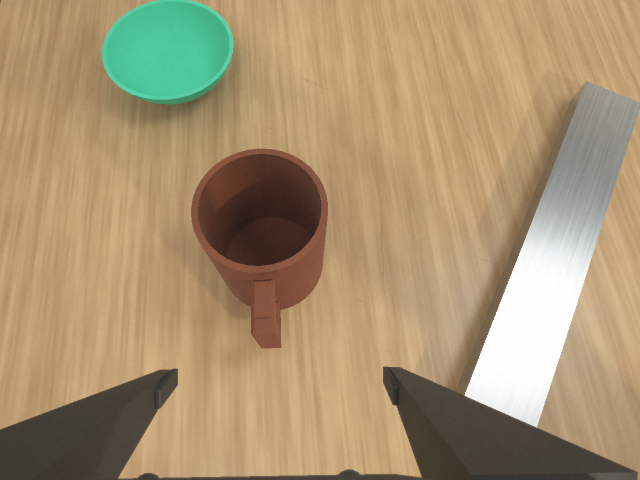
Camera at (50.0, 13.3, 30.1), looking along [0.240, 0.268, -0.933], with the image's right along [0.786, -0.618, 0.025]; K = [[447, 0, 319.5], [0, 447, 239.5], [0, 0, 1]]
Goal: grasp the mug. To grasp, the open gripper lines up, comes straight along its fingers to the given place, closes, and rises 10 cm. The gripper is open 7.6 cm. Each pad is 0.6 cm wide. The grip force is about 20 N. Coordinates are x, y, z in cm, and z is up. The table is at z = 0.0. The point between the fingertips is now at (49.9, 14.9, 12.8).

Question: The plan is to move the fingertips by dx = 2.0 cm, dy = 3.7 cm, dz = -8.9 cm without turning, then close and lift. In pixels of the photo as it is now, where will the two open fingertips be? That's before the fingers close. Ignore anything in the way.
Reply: (215, 314) and (343, 313)

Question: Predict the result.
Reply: It's held firmly, and lifts cleanly.
